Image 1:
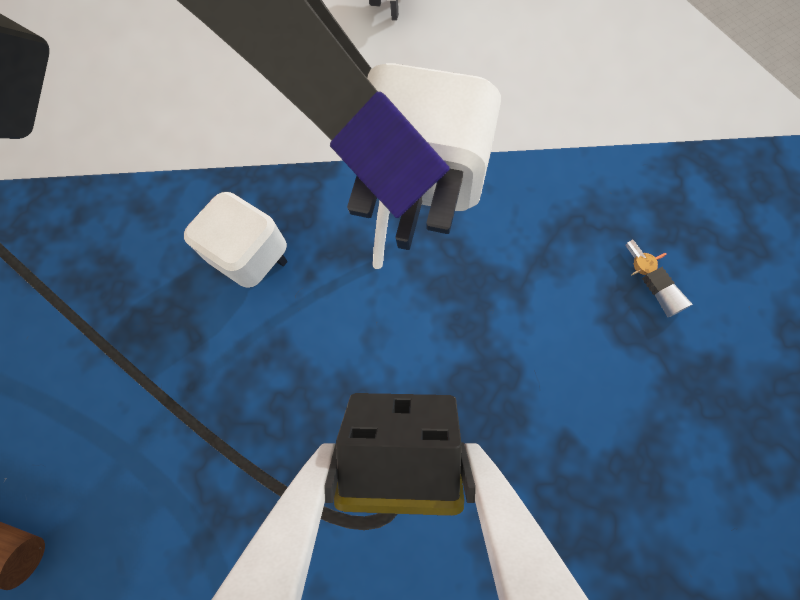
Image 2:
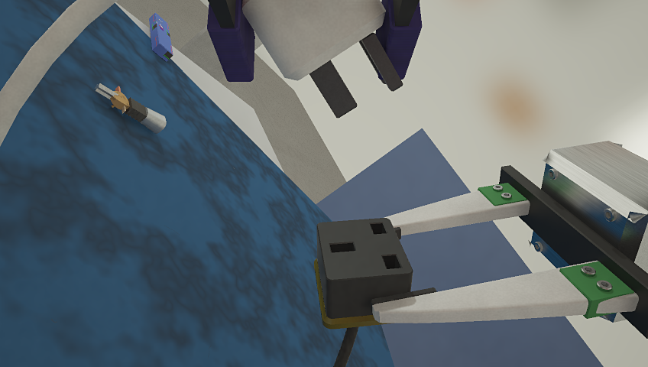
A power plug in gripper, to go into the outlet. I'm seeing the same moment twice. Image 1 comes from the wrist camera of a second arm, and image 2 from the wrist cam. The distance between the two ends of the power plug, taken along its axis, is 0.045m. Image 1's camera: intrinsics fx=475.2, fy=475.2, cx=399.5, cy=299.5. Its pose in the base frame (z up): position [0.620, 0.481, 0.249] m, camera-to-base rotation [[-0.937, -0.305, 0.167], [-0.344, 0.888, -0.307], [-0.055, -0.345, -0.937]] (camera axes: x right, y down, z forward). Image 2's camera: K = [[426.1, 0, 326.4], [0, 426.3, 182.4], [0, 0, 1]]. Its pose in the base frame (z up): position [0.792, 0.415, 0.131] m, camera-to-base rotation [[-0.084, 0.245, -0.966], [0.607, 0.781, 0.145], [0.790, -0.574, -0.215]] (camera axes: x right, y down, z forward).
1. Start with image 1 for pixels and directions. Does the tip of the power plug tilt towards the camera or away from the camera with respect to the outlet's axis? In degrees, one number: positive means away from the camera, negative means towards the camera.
-30.6

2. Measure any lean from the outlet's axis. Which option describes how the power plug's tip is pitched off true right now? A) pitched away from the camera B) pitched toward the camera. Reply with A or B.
B

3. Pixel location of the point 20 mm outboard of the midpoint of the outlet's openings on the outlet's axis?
(400, 360)

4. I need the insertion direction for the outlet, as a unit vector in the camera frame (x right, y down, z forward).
[0.00, 0.96, 0.29]

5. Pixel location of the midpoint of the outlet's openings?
(400, 417)

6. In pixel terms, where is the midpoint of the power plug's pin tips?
(400, 235)

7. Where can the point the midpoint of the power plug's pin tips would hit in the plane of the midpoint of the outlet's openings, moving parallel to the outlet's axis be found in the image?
(401, 417)

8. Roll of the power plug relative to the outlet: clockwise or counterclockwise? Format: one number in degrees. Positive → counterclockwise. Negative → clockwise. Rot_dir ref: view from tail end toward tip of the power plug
-5.3

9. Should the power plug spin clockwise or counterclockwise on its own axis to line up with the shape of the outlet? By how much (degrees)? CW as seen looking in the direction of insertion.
Counterclockwise, 5.3°

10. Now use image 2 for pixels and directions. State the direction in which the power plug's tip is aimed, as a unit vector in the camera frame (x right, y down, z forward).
[0.53, 0.81, 0.26]

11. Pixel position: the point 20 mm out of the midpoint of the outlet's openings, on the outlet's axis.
(362, 202)

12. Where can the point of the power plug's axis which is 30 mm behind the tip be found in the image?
(318, 17)

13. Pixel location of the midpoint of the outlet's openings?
(361, 245)

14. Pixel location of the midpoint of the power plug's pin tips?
(367, 99)

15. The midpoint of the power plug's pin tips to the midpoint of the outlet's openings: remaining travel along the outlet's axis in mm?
59.3 mm

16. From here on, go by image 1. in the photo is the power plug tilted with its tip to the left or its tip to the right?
left

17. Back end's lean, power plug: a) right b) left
a

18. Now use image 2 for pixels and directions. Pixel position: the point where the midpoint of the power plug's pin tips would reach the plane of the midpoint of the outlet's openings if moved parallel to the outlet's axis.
(361, 245)
